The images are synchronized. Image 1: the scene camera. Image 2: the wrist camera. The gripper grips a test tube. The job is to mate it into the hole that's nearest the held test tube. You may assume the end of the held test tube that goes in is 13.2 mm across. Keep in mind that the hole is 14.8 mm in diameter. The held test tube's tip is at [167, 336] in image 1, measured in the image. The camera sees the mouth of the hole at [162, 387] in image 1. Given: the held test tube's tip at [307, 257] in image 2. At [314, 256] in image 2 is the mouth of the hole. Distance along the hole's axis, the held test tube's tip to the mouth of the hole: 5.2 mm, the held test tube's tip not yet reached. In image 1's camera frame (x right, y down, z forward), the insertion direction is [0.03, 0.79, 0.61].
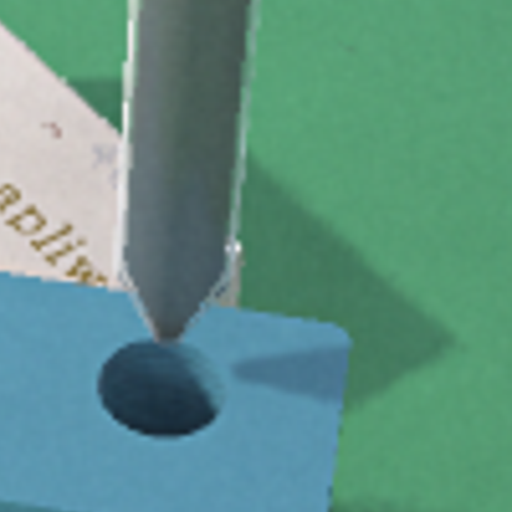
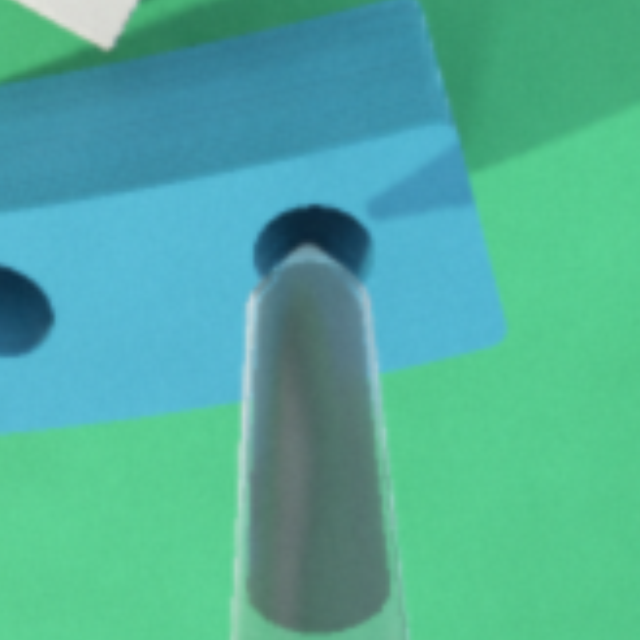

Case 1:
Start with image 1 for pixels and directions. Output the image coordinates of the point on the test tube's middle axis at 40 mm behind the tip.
[188, 79]
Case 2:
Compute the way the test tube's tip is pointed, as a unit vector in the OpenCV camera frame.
[0.02, 0.79, 0.62]
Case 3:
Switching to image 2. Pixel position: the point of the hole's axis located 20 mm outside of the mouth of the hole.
[316, 348]
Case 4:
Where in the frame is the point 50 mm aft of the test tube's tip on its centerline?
[317, 551]
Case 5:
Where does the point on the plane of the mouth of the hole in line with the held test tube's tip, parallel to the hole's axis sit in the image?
[307, 235]
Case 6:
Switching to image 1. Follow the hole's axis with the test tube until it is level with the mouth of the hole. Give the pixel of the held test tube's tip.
[165, 366]
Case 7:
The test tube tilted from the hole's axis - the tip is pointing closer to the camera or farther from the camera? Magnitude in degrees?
0°
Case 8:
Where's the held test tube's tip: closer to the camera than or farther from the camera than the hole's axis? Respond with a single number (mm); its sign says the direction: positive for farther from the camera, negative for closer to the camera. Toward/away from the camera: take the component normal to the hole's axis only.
3.1
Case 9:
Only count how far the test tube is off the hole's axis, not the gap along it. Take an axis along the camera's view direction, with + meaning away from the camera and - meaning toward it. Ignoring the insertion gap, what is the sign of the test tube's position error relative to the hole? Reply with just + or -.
+
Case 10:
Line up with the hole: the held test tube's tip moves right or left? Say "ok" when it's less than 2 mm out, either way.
ok
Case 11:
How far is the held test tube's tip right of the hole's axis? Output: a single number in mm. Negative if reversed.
0.2
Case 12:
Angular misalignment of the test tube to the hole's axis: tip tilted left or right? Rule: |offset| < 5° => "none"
none
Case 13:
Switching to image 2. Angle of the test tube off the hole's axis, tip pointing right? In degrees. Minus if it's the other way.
-1
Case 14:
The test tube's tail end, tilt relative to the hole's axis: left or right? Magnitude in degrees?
Right, 1°
